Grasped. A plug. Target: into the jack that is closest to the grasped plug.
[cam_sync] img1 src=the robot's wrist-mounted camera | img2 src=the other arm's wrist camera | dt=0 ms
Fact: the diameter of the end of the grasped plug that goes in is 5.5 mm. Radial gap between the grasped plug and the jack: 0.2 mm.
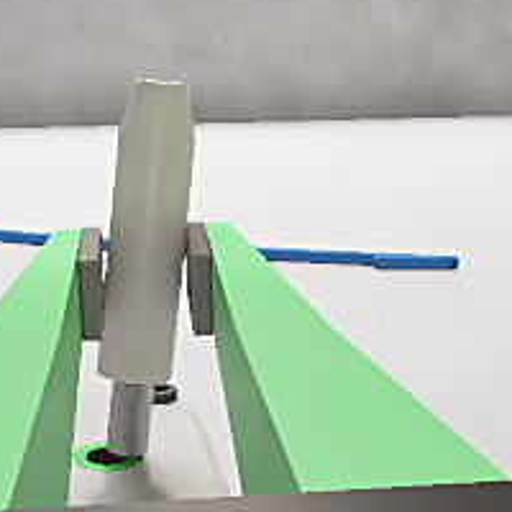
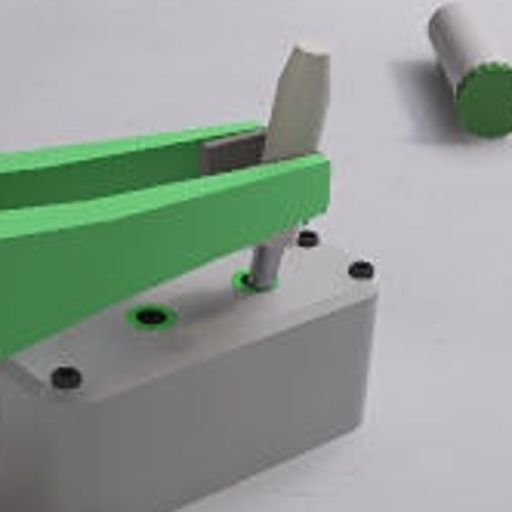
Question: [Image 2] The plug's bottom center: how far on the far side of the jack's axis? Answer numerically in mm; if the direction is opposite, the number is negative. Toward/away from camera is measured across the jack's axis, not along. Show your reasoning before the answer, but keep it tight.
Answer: Image 2: bottom at (260, 284), jack at (255, 280)
Image 1: bottom at (126, 454), jack at (108, 456)
Let g be the gap along the axis, d the offset away from image 2's camera, and s the offset to the right in image 2
s ≈ 1.1 mm
In image 2 it looks -0.7 mm out along the axis: 0.88 g + 0.47 d = -0.7
In image 1 it looks 2.4 mm across the axis (right is positive): -0.78 d + 0.63 s = 2.4
Solving: g = 0.4 mm, d = -2.2 mm
So: -2.2
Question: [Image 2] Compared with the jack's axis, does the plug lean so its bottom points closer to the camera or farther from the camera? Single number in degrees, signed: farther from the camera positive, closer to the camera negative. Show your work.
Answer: Bottom at (260, 284)
30 mm back along its center line: (292, 144)
If it were straight, that would be at (272, 139)
The difference has a component of 2.2 px closer to the camera
At about 2.19 px/mm, that's 2.2 / 2.19 = 1.0 mm
Its back end leans asin(1.0 / 30) = 2° that way, so its bottom points farther from the camera
So: 2
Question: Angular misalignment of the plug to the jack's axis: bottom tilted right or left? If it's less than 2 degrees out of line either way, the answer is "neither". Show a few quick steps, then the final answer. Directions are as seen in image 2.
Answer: Bottom at (260, 284)
30 mm back along its center line: (292, 144)
If it were straight, that would be at (272, 139)
The difference has a component of 20.5 px right
At about 5.52 px/mm, that's 20.5 / 5.52 = 3.7 mm
Its back end leans asin(3.7 / 30) = 7° that way, so its bottom points left
So: left
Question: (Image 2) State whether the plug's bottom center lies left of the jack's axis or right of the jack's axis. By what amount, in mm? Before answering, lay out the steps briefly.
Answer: Bottom at (260, 284), jack at (255, 280)
Gap along the axis ≈ 0.4 mm
Pushed straight in, it lands at (260, 286)
Its miss has a component of 5.5 px right
Scale that way ≈ 5.19 px/mm
Offset = 5.5 / 5.19 = 1.1 mm
So: right, 1.1 mm
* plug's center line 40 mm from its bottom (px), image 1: (155, 152)
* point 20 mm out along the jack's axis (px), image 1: (105, 310)
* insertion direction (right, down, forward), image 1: [0.00, 0.98, 0.21]
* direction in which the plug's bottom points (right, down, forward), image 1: [-0.10, 0.99, 0.13]
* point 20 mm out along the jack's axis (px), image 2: (262, 185)
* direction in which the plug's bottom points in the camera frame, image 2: [-0.19, 0.81, 0.56]
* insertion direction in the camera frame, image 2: [-0.07, 0.84, 0.54]
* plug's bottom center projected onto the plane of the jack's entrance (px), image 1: (126, 457)
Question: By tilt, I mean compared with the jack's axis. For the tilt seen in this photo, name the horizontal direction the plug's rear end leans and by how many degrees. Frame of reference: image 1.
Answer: Right, 6°
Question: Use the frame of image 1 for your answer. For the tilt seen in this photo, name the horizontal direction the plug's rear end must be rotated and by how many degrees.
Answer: Left, 6°
